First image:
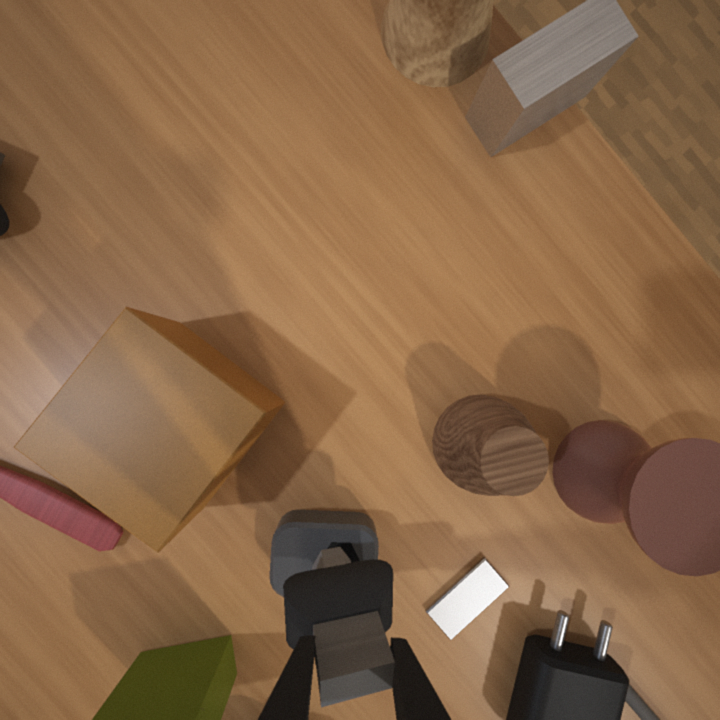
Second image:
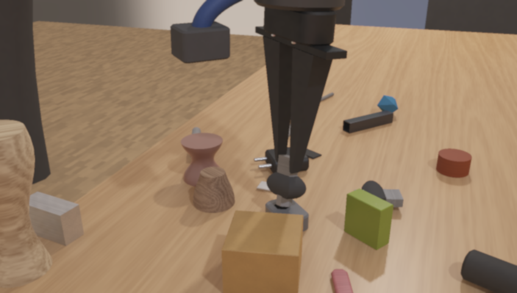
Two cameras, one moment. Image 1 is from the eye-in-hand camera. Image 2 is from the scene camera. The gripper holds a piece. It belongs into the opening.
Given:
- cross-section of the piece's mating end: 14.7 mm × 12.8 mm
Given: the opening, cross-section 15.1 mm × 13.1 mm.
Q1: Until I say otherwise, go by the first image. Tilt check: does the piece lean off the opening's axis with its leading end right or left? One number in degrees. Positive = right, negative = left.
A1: -12
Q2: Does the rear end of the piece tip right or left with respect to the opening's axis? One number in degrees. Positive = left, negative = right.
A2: -12
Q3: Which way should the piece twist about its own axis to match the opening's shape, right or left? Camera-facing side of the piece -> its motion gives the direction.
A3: right
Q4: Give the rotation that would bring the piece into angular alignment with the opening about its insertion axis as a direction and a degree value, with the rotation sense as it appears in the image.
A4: clockwise 5 deg
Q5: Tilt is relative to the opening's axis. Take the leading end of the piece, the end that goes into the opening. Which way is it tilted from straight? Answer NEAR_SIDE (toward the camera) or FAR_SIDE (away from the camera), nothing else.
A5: NEAR_SIDE
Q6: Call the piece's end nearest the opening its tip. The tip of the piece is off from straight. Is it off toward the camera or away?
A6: toward
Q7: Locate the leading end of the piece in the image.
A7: (331, 562)
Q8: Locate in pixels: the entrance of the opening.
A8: (340, 559)
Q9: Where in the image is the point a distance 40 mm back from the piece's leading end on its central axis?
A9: (354, 665)
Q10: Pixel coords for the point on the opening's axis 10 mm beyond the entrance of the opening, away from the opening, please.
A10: (339, 573)
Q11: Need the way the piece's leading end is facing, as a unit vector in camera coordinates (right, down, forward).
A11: [-0.24, -0.21, 0.95]
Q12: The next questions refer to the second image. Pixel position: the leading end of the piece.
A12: (283, 205)
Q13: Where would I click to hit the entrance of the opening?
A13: (282, 205)
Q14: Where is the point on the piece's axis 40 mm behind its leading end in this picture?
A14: (288, 162)
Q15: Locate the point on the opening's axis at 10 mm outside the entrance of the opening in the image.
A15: (282, 196)
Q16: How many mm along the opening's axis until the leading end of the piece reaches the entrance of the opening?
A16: 2.4 mm
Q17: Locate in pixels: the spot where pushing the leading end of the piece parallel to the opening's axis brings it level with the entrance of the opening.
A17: (283, 207)
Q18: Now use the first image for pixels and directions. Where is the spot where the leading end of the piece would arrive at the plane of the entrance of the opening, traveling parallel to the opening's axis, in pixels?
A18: (331, 559)
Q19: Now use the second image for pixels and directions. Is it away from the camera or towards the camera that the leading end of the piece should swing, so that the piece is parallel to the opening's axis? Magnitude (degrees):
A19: away, 17°
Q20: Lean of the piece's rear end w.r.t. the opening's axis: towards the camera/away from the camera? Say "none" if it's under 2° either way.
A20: away
